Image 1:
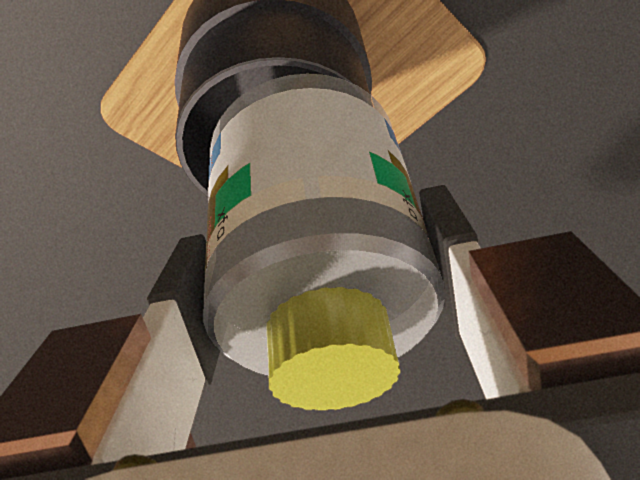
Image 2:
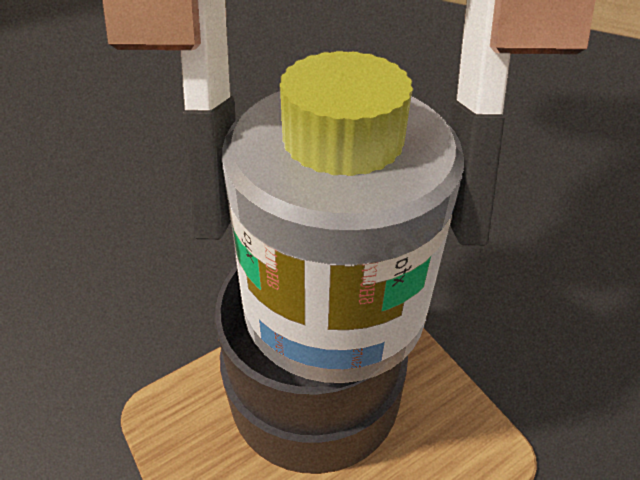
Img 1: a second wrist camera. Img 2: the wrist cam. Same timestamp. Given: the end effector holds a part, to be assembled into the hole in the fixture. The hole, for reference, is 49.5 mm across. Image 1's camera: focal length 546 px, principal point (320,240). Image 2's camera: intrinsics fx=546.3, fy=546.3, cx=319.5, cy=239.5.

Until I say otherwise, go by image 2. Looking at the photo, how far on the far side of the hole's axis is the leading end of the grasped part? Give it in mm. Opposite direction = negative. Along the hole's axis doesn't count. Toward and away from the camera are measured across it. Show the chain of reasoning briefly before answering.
Image 2: leading end at (334,306), hole at (311,303)
Image 1: leading end at (303,151), hole at (278,149)
Let g be the gap along the axis, d the offset away from image 2's camera, and s the offset to the right in image 2
s ≈ 6.1 mm
In image 2 it looks -1.1 mm out along the axis: 0.59 g + 0.81 d - 0.03 s = -1.1
In image 1 it looks 0.9 mm out along the axis: 0.64 g - 0.74 d - 0.19 s = 0.9
Solving: g = 1.0 mm, d = -1.9 mm
Answer: -1.9
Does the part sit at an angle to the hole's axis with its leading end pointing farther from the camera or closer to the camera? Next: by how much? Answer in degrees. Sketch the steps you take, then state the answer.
Leading end at (334,306)
50 mm back along its center line: (342,155)
If it were straight, that would be at (336,160)
The difference has a component of 4.8 px farther from the camera
At about 3.15 px/mm, that's 4.8 / 3.15 = 1.5 mm
Its tail end leans asin(1.5 / 50) = 2° that way, so its leading end points closer to the camera
Answer: closer, 2°
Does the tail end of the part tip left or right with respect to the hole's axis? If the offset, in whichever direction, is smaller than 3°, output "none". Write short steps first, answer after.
Leading end at (334,306)
50 mm back along its center line: (342,155)
If it were straight, that would be at (336,160)
The difference has a component of 5.9 px right
At about 4.96 px/mm, that's 5.9 / 4.96 = 1.2 mm
Its tail end leans asin(1.2 / 50) = 1° that way, so its leading end points left
Answer: none
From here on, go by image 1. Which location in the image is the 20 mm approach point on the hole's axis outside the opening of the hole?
(282,203)
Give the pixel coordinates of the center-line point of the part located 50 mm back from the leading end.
(324,306)
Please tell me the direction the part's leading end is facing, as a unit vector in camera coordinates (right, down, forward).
[-0.11, -0.73, 0.67]
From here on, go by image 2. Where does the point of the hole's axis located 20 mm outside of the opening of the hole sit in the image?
(310,255)
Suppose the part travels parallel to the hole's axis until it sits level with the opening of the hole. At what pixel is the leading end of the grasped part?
(334,309)
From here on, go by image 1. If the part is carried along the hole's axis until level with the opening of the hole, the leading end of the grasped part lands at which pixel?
(303,149)
